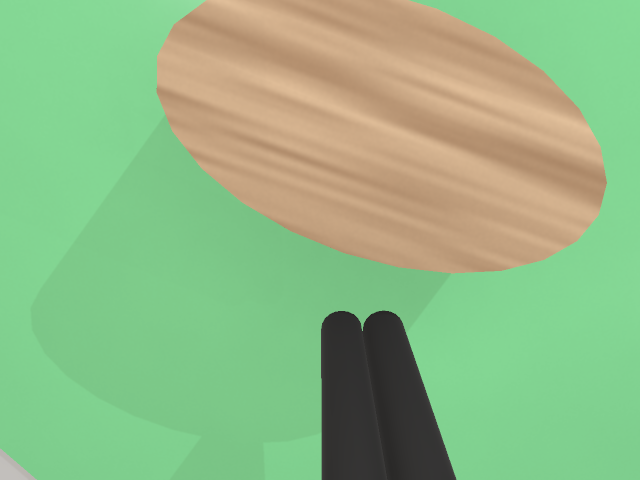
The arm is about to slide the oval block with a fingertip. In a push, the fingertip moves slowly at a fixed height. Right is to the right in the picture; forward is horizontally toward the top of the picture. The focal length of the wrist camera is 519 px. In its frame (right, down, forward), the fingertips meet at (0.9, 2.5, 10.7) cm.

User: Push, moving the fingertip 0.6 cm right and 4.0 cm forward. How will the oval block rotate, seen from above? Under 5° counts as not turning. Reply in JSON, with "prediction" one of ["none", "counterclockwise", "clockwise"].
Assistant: {"prediction": "counterclockwise"}
